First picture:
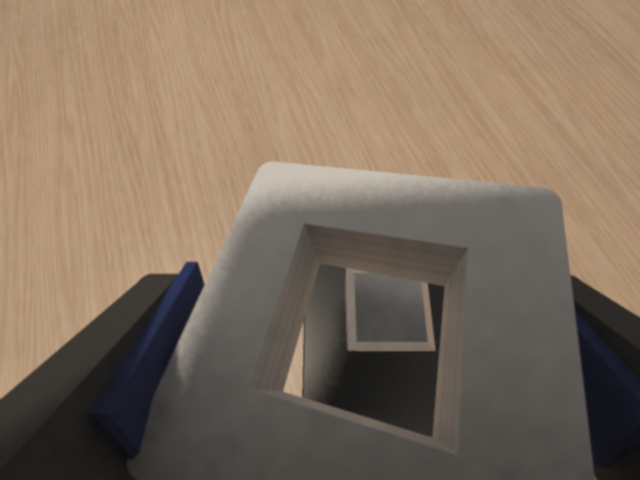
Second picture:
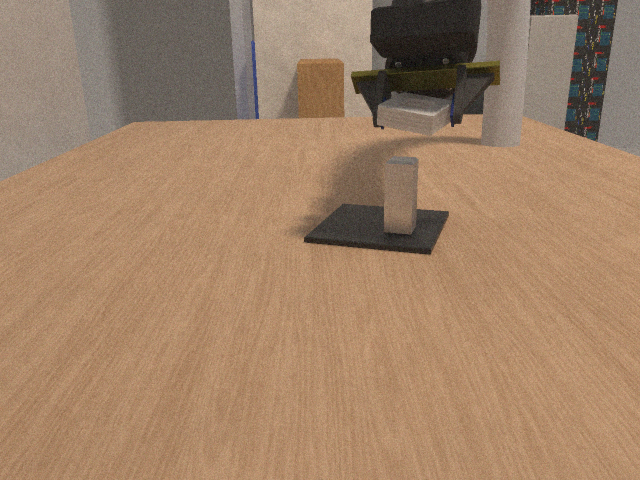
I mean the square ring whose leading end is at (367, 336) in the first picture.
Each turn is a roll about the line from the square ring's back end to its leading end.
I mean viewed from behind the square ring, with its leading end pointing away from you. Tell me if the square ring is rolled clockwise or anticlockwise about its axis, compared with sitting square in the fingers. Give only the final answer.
clockwise
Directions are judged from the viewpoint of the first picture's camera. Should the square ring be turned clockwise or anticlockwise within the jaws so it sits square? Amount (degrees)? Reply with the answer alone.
anticlockwise, 15°
